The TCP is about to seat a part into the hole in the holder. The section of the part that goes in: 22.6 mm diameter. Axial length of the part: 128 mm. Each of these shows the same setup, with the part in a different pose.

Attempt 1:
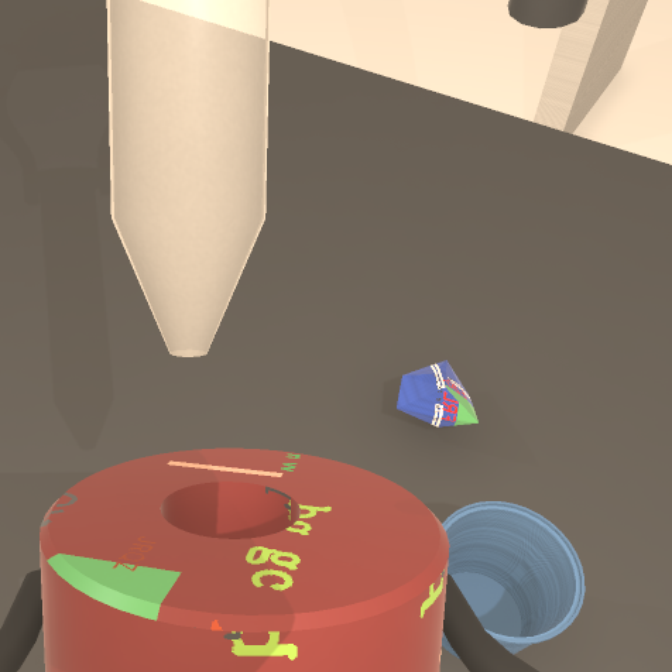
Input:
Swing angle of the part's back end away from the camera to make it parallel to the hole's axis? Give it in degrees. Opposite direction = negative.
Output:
0.0
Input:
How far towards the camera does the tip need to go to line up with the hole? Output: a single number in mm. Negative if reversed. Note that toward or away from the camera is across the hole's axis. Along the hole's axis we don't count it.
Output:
-5.0
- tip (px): (188,353)
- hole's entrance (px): (230,507)
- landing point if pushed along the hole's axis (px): (188,519)

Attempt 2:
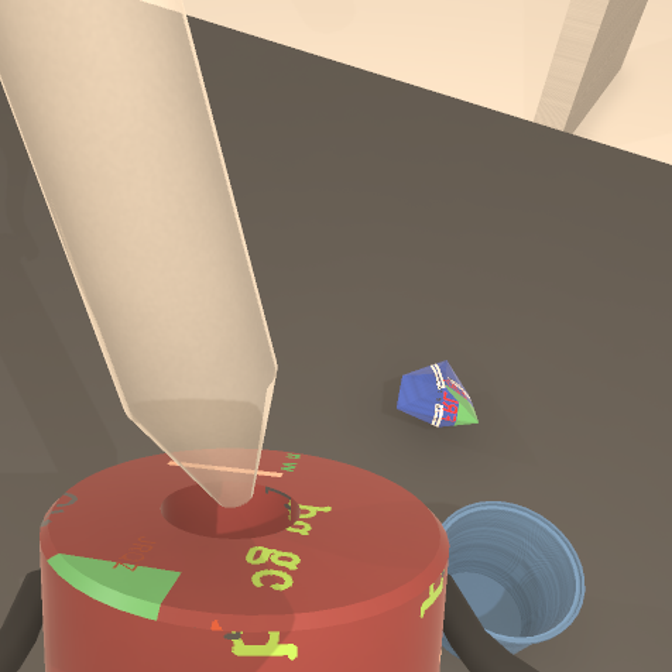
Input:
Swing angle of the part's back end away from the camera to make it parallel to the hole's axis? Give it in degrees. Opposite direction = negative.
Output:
14.7
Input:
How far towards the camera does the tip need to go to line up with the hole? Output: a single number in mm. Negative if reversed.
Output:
-8.6
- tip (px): (235,495)
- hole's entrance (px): (230,507)
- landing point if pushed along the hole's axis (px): (234,530)

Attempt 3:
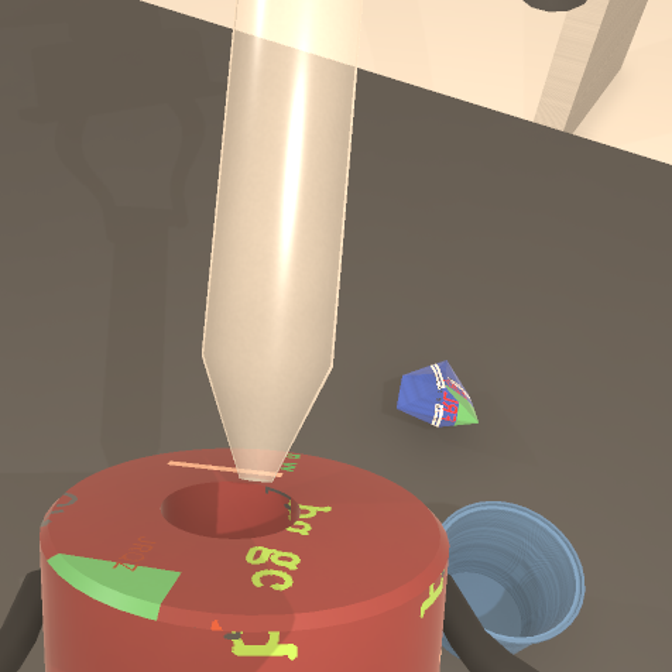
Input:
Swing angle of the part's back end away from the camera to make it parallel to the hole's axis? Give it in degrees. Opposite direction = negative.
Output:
-16.2
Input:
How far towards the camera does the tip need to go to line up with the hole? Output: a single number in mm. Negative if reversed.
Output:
3.6
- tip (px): (256,479)
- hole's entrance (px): (230,507)
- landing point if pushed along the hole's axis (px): (255,499)

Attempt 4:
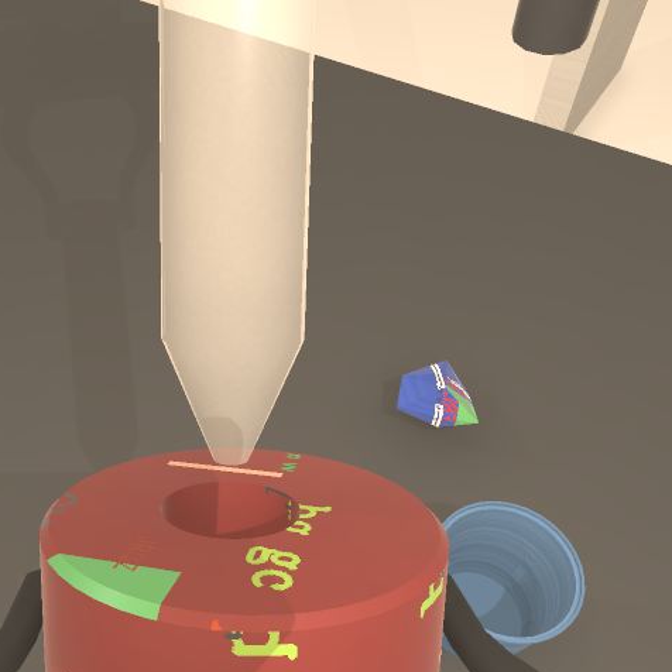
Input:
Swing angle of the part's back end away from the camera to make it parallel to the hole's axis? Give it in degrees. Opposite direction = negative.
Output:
0.0
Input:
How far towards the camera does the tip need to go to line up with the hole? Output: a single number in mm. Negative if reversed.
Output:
0.0
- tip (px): (230,459)
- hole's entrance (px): (230,507)
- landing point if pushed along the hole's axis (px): (230,507)

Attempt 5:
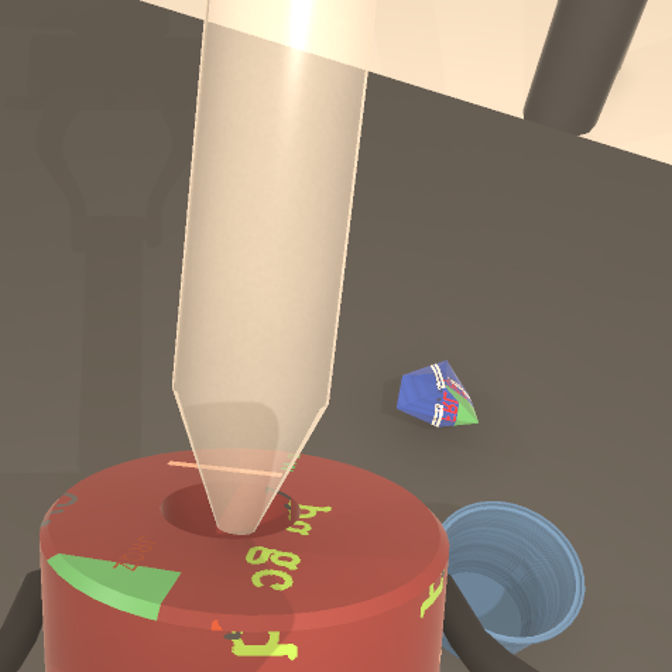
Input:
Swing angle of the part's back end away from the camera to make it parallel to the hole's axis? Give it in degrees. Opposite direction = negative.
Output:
-4.0
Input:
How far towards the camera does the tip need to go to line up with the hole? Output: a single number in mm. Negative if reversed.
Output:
-13.2
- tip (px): (236,527)
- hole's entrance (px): (230,507)
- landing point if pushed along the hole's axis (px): (235,543)

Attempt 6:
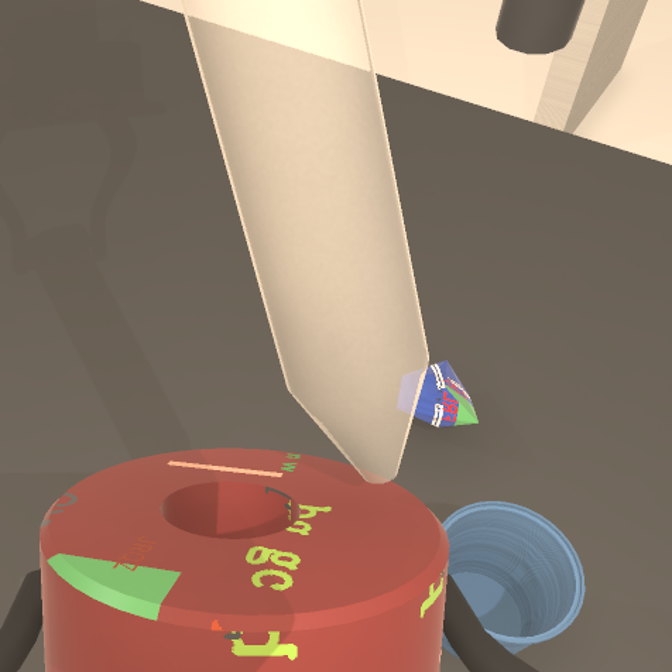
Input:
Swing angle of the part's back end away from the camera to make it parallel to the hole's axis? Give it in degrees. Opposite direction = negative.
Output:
13.6
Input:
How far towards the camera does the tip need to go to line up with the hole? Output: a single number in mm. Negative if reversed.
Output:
7.2
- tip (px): (380,473)
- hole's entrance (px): (230,507)
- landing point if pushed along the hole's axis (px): (378,500)

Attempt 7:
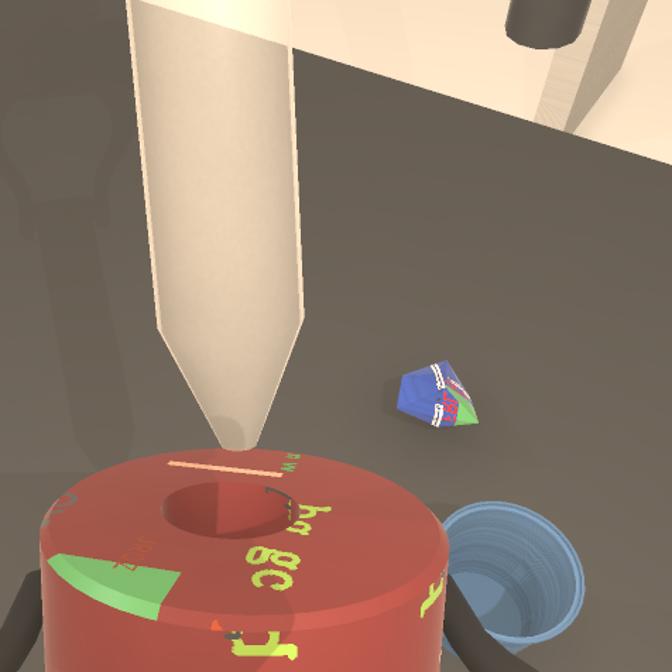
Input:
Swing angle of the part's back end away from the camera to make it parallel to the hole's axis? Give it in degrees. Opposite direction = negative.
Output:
3.0
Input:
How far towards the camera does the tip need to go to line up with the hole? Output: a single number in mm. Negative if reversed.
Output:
-1.6
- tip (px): (239,444)
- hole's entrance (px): (230,507)
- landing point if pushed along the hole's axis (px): (238,511)

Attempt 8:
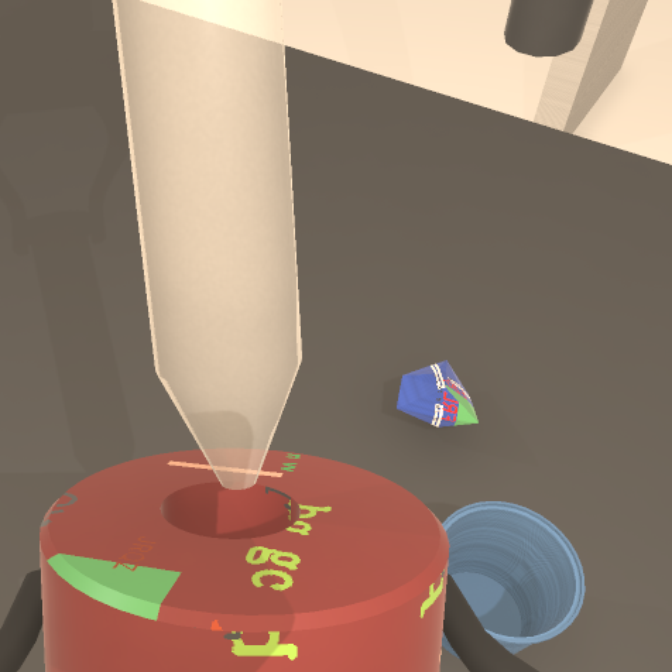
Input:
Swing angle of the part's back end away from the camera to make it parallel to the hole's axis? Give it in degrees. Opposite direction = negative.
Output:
4.6
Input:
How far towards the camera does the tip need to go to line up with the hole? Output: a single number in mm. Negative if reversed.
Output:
-2.4
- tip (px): (238,481)
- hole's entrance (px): (230,507)
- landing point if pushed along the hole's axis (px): (238,513)
